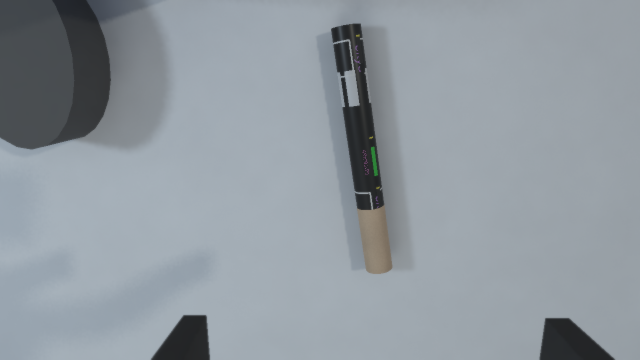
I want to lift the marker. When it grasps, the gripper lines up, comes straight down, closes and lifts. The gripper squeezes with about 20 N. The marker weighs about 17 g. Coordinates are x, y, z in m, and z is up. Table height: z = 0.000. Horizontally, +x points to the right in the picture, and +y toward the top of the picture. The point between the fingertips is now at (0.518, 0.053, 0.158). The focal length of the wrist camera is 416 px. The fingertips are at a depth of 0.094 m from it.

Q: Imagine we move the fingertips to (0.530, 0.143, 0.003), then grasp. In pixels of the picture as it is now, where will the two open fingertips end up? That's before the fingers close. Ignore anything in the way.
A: (300, 19) and (440, 18)

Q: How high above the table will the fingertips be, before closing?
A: 0.003 m

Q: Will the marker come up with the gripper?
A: Yes
